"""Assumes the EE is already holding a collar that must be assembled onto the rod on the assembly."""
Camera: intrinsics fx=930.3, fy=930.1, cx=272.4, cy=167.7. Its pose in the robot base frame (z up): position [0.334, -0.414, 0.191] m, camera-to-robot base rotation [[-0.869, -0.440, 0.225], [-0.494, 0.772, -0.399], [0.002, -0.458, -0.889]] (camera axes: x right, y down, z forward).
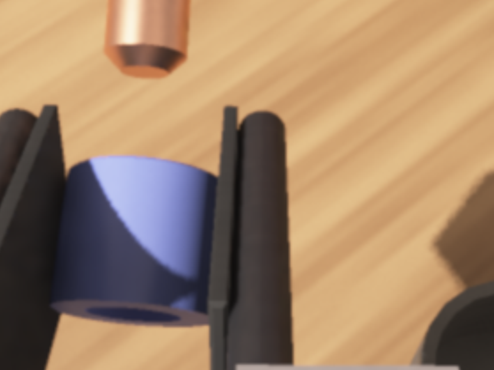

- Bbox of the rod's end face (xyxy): [120, 65, 168, 78]
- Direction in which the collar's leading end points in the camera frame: [0.07, -0.95, 0.30]
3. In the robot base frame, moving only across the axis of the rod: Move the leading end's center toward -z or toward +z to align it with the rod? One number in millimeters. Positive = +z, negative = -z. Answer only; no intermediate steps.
+4.1
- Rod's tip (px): (144, 72)
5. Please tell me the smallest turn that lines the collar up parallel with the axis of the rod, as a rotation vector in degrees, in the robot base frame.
[-7, -3, 1]
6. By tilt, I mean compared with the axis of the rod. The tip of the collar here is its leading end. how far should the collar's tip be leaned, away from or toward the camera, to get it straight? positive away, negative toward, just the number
-7°
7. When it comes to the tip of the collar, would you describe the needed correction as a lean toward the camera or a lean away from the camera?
Toward
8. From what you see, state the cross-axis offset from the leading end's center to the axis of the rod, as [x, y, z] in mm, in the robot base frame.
[0.0, 1.5, 4.1]
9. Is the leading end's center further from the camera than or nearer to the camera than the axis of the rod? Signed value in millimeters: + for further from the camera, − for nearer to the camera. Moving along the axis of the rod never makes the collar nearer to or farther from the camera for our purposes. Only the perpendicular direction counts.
+4.2
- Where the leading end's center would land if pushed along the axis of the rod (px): (155, 82)
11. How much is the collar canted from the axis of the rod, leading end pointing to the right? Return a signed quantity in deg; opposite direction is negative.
+3
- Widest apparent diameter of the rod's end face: 49 px
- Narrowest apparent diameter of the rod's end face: 12 px
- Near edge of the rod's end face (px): (144, 66)
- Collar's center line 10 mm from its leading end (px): (139, 265)
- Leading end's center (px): (148, 180)
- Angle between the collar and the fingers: 40 degrees
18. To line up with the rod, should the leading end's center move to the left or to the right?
Left
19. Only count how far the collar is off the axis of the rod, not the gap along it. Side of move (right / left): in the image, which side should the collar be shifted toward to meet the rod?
Left
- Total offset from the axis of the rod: 4.4 mm
